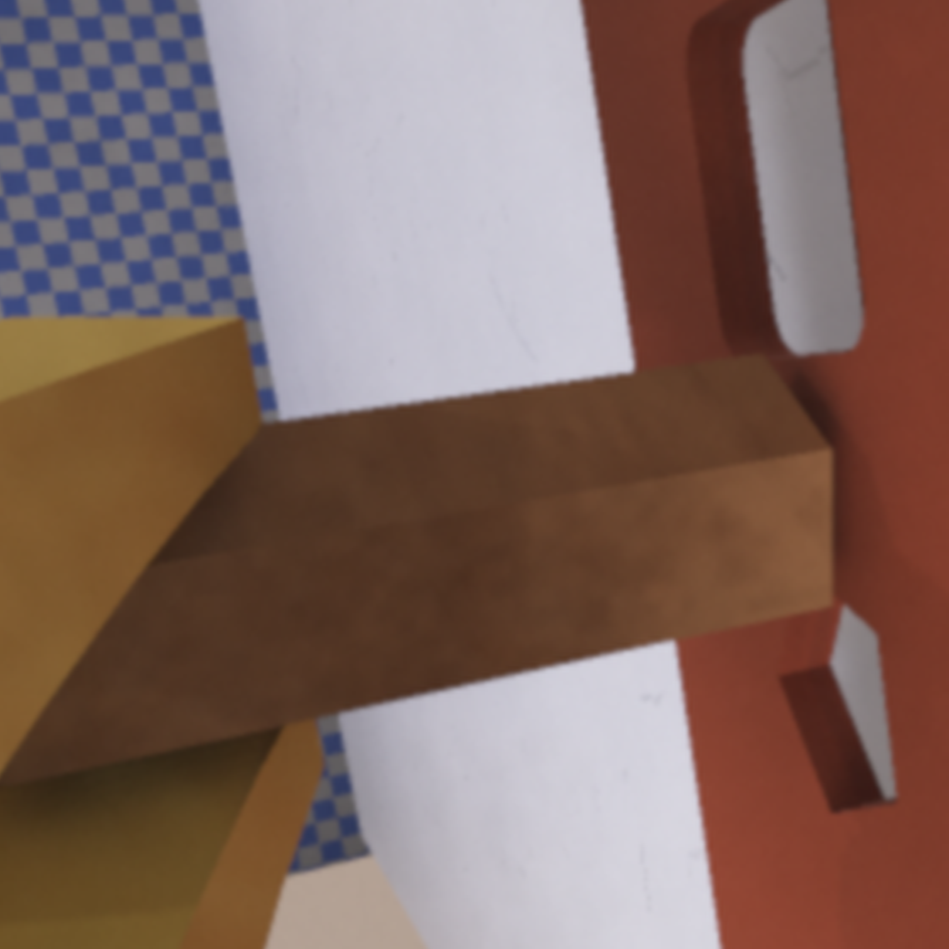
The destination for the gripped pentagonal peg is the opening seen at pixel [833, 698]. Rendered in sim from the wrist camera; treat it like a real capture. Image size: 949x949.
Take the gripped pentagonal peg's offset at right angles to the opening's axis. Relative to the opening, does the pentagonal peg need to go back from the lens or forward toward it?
Back from the lens, 4.1 mm.

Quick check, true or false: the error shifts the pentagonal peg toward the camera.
True

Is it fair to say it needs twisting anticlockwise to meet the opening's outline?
Yes

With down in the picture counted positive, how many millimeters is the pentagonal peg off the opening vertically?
-15.4 mm

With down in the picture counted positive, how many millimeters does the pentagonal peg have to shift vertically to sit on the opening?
15.4 mm

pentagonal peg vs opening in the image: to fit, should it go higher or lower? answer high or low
low
